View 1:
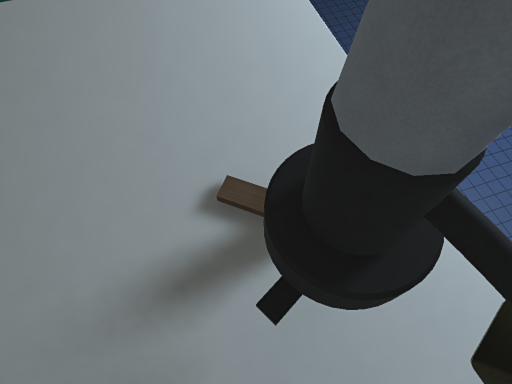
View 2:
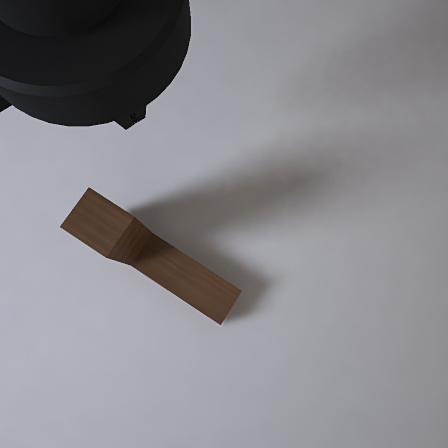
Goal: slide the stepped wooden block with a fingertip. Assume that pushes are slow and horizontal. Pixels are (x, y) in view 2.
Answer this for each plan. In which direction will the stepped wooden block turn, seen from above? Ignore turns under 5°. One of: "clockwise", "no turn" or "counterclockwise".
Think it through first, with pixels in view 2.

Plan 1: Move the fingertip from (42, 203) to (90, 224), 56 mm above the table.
Center of mass: (135, 245)
The line of the push goes through the center of mass.
That leaves almost no lever to turn it.
Answer: no turn
